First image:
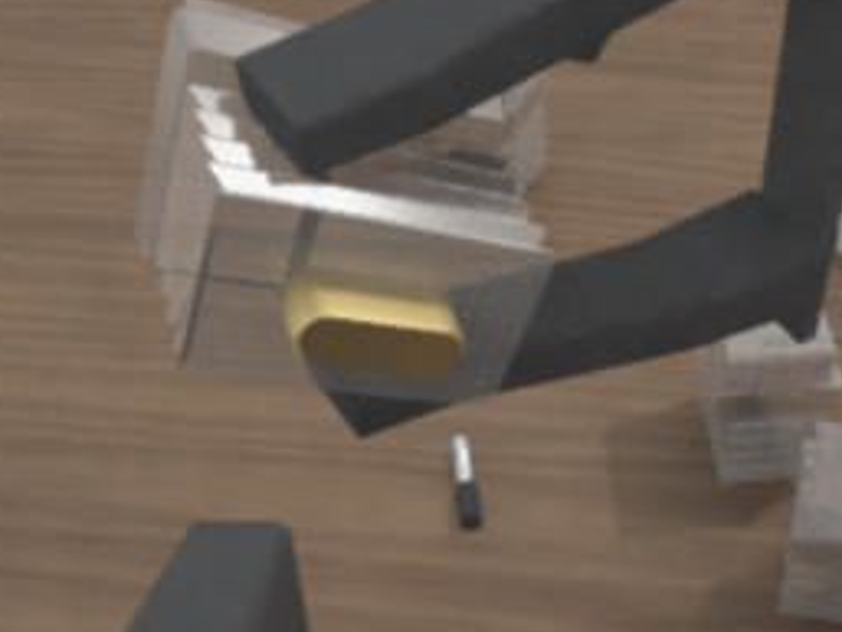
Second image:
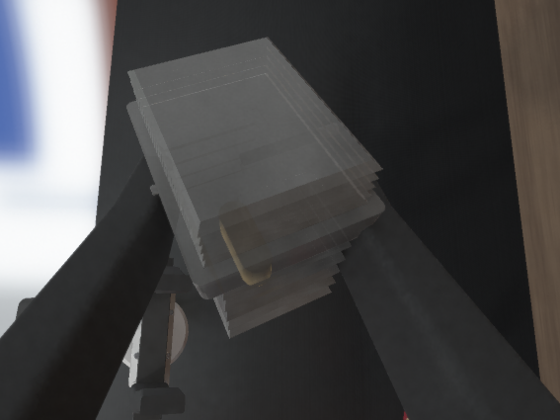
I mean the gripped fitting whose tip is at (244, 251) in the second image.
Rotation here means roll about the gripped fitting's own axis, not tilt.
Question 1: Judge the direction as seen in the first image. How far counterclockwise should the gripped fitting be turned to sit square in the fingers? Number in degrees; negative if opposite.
24.2
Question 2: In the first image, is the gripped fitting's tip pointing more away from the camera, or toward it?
toward
